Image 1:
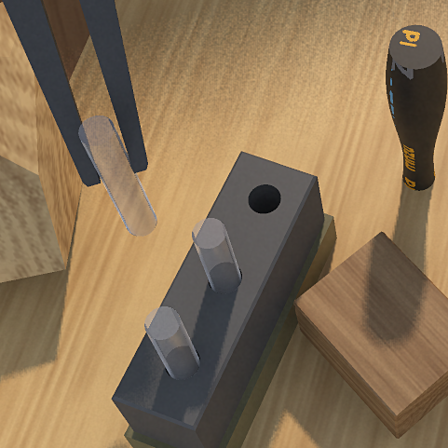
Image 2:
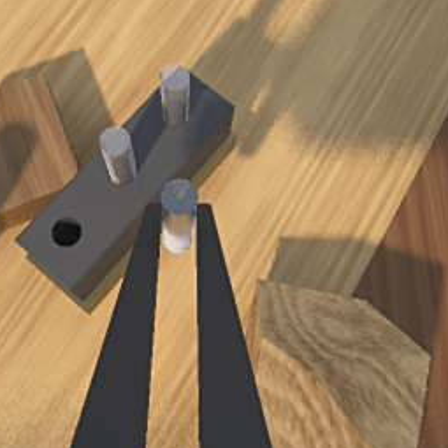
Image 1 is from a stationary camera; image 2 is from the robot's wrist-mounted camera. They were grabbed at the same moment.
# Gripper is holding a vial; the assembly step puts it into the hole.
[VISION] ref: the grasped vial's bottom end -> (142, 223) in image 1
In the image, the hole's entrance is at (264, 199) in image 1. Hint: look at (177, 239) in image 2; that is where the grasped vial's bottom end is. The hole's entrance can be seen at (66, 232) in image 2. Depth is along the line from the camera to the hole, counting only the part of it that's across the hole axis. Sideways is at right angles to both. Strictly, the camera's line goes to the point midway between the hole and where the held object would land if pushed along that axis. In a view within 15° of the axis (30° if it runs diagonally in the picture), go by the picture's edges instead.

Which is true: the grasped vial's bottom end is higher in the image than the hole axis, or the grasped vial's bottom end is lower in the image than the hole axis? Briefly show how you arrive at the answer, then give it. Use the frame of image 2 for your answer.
Lower end at (177, 239), hole at (66, 232)
Gap along the axis ≈ 2.6 mm
Pushed straight in, it lands at (177, 240)
Its miss has a component of 8.6 px toward the bottom of the picture
Scale that way ≈ 2.95 px/mm
Offset = 8.6 / 2.95 = 2.9 mm
Answer: lower
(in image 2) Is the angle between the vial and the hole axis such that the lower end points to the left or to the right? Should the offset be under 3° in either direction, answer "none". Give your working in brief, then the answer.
Lower end at (177, 239)
50 mm back along its center line: (179, 202)
If it were straight, that would be at (176, 200)
The difference has a component of 2.6 px to the right
At about 3.83 px/mm, that's 2.6 / 3.83 = 0.7 mm
Its upper end leans asin(0.7 / 50) = 1° that way, so its lower end points to the left
Answer: none
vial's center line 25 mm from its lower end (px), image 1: (123, 185)
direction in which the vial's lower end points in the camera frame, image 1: [0.01, 0.52, 0.85]
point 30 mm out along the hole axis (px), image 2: (50, 210)
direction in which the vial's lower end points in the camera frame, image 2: [-0.03, 0.34, 0.94]
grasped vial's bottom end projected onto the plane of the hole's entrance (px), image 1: (143, 227)
